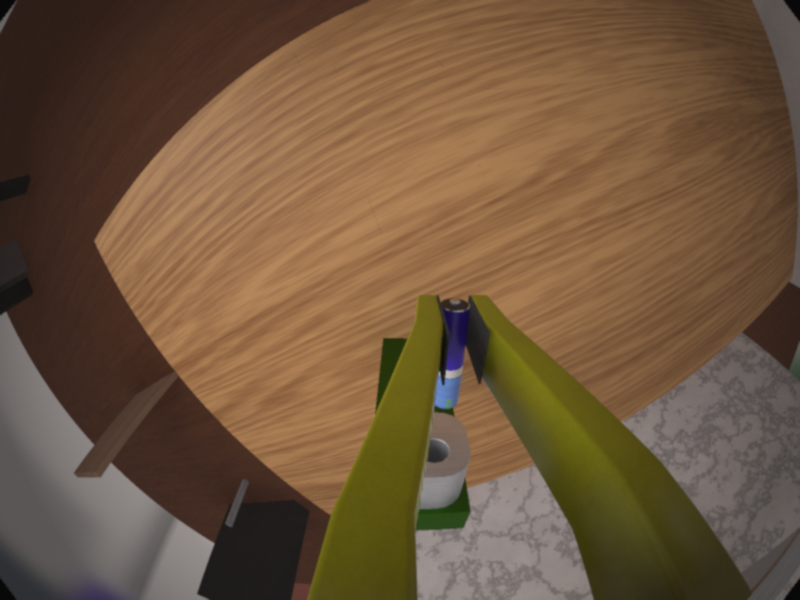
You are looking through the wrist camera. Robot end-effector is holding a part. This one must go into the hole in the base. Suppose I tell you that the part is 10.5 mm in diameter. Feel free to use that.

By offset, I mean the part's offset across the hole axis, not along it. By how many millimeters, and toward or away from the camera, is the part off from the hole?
13.6 mm away from the camera.
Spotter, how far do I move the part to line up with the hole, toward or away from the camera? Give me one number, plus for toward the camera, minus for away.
+13.6 mm
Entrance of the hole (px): (434, 450)
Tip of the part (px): (445, 400)
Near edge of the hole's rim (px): (432, 462)
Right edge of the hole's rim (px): (449, 451)
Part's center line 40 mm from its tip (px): (454, 314)
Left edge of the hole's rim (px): (418, 448)
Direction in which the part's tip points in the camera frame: [0.00, 0.91, 0.41]
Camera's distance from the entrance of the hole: 13.1 cm
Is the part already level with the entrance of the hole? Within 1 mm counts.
No
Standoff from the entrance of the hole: 0.0170 m
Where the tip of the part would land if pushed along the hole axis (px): (441, 427)
